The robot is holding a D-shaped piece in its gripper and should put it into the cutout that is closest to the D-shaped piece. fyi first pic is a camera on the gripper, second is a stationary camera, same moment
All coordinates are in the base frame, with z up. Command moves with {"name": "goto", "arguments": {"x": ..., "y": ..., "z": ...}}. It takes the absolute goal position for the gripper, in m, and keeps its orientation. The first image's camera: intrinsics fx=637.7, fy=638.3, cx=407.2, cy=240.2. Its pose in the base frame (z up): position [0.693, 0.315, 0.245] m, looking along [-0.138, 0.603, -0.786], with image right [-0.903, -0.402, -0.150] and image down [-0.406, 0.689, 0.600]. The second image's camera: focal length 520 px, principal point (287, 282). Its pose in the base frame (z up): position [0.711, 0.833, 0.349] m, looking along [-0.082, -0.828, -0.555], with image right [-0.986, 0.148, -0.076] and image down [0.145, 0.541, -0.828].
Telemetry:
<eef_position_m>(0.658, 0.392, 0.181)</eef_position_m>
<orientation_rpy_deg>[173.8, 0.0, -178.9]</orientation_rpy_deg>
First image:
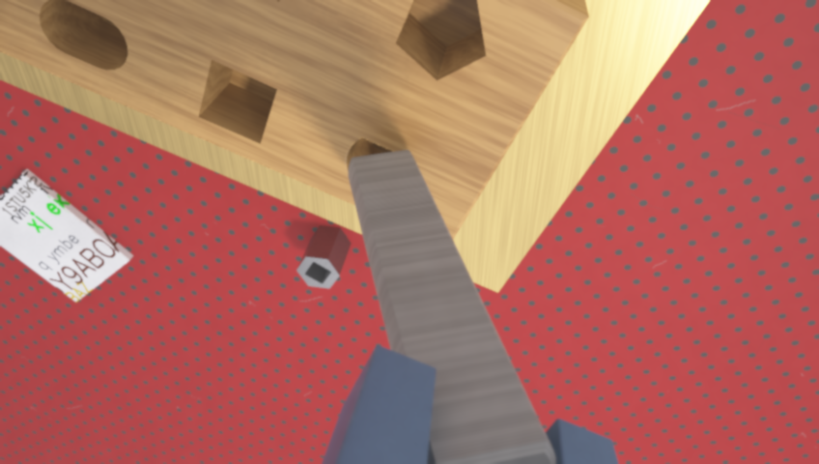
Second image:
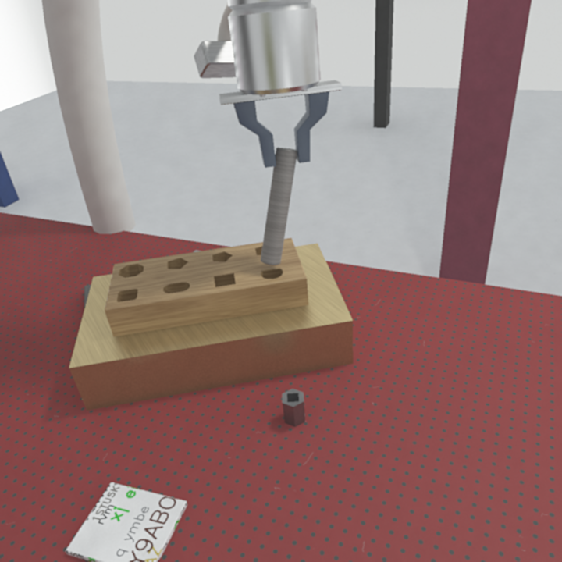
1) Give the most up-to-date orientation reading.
[173.8, 0.0, -178.9]
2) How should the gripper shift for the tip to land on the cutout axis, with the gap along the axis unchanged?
{"name": "goto", "arguments": {"x": 0.658, "y": 0.397, "z": 0.181}}
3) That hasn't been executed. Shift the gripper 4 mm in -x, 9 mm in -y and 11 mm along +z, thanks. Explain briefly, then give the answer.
Now at (0.658, 0.392, 0.181)
Move by (-0.004, -0.009, 0.011)
x: 0.658 - 0.004 = 0.654
y: 0.392 - 0.009 = 0.383
z: 0.181 + 0.011 = 0.192
Final answer: {"name": "goto", "arguments": {"x": 0.654, "y": 0.383, "z": 0.192}}
